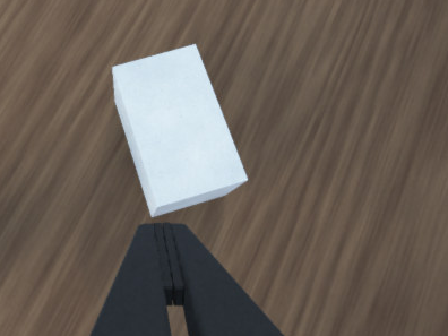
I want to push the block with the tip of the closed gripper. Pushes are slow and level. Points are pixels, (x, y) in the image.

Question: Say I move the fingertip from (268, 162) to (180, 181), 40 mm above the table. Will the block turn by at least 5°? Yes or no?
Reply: Yes
